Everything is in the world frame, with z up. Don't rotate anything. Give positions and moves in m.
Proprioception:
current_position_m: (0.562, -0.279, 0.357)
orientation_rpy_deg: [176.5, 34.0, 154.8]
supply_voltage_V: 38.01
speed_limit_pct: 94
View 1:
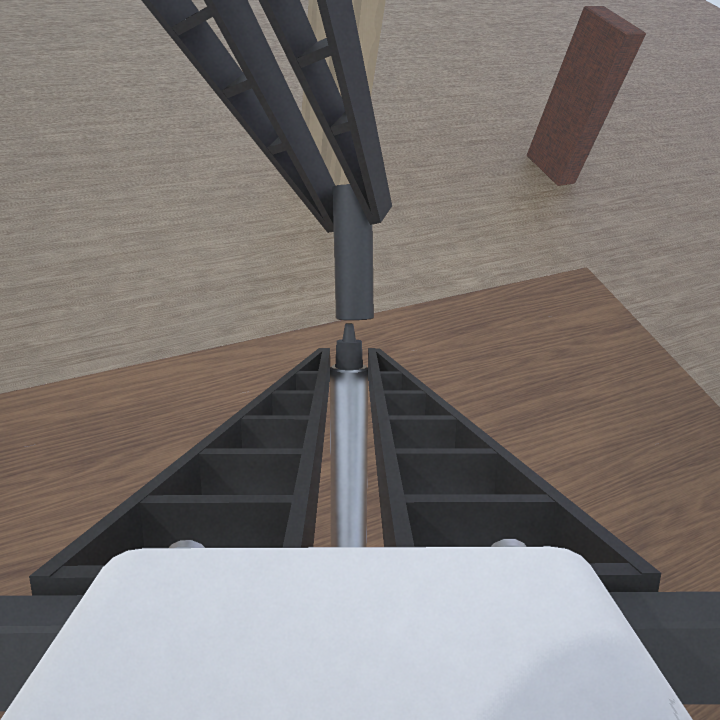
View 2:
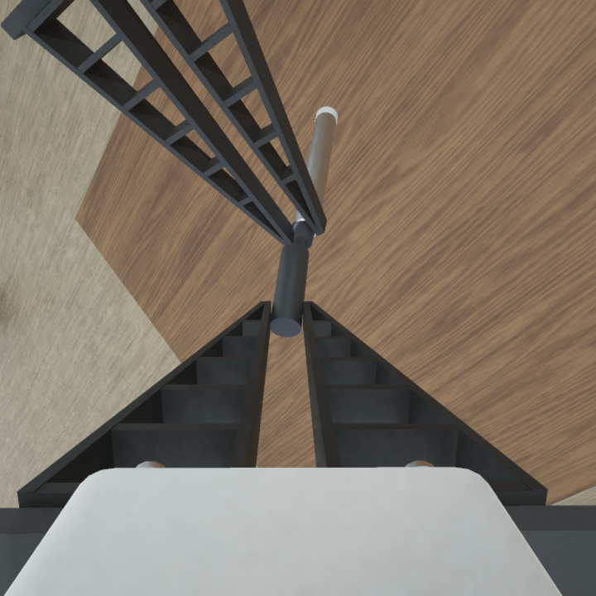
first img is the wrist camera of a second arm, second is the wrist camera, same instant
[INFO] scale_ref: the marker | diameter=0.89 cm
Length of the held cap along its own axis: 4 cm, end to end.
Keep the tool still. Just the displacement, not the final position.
(0.000, 0.000, 0.000)
